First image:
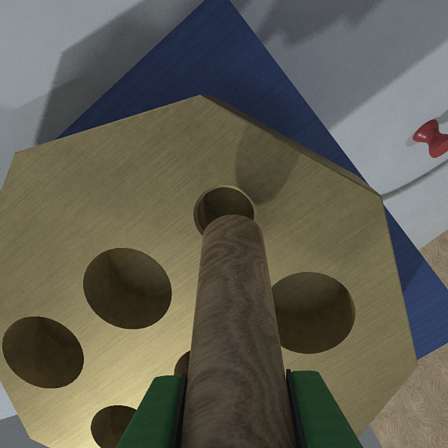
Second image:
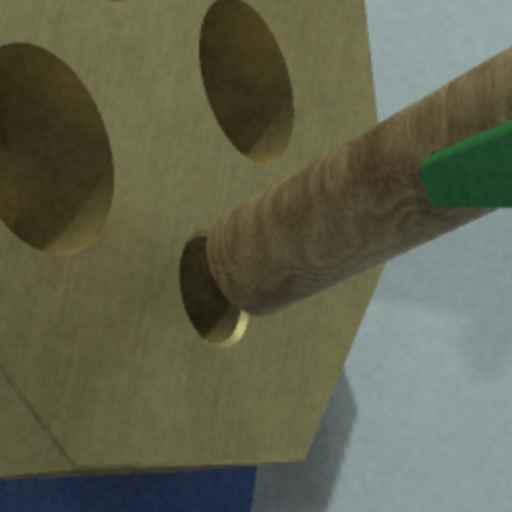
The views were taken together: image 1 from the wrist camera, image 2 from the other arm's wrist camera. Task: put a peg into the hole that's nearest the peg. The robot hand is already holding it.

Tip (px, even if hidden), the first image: [232, 238]
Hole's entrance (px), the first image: [225, 215]
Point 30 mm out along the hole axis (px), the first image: [213, 252]
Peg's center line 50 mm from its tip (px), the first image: [236, 385]
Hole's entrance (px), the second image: [215, 288]
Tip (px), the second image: [244, 266]
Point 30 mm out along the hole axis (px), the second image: [355, 258]
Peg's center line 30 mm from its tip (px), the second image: [369, 200]
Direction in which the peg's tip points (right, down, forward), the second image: [-0.57, 0.30, 0.77]
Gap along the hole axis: 10 mm
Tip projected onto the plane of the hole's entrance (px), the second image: [198, 276]
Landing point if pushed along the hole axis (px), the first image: [235, 226]
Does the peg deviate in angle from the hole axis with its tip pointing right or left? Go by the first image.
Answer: Left
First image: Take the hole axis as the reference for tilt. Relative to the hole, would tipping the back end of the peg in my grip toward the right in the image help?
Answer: No
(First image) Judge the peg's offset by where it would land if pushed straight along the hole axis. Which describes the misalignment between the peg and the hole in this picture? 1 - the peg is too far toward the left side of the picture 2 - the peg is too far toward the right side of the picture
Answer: 2
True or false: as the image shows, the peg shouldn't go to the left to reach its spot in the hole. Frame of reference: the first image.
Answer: False
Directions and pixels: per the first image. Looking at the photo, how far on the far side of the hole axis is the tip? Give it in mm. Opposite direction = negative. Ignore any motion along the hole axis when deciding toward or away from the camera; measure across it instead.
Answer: 3
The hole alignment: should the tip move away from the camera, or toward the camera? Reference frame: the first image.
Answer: Toward
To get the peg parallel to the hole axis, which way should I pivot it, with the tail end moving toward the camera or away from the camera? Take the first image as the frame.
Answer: Toward
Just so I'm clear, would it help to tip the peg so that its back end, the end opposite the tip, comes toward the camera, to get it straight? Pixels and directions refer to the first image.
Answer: Yes
